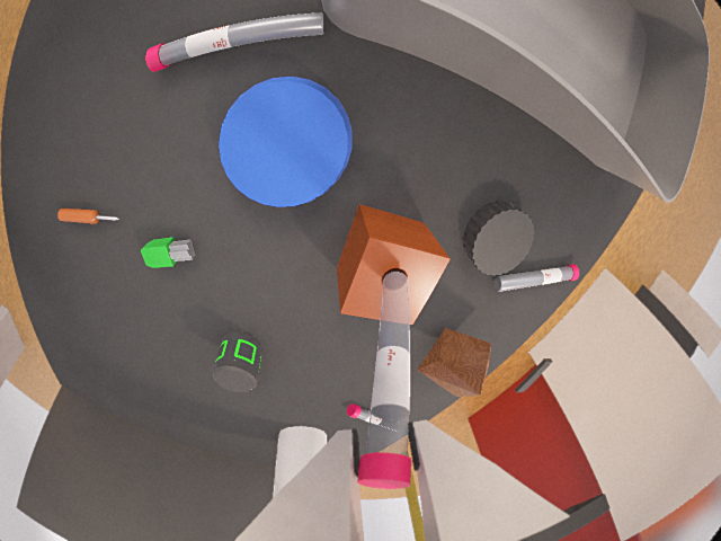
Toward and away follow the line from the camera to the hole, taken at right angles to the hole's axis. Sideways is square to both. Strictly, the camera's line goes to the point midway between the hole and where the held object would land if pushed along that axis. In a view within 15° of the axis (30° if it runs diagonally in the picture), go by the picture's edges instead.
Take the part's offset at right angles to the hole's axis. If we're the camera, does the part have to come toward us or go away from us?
away from us

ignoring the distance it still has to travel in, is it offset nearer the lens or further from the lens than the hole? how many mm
nearer the lens, 2.2 mm

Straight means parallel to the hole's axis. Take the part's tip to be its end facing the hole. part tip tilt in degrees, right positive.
13

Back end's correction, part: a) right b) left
a

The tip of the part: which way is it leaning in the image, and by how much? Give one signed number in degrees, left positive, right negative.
-13°
